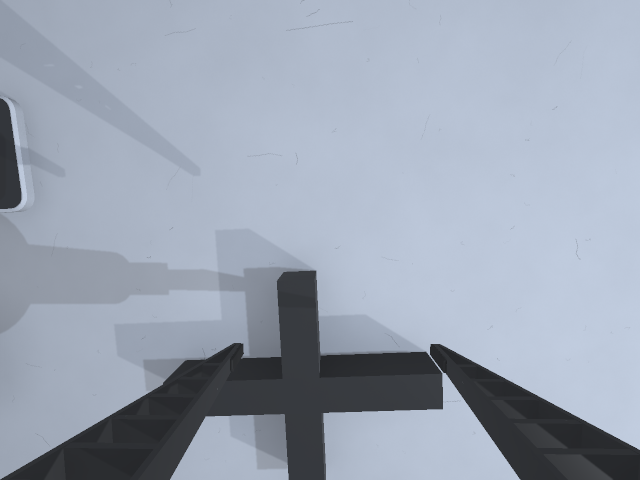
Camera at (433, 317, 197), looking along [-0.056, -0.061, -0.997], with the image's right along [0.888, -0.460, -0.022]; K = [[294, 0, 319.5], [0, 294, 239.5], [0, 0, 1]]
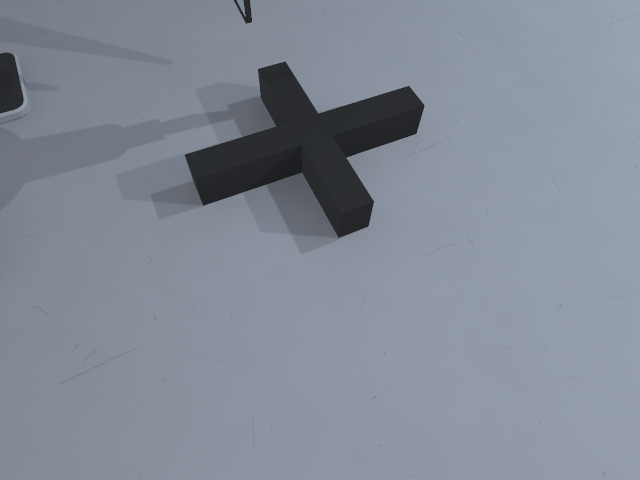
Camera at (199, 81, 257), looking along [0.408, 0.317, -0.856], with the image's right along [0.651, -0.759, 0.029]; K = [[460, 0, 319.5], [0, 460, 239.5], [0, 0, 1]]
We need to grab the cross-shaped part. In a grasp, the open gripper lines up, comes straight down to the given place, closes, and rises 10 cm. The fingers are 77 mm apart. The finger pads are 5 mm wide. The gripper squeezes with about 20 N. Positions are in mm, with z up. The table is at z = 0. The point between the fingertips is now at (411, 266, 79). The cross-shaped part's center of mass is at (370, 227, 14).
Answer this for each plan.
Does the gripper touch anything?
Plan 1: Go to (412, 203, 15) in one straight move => Yes
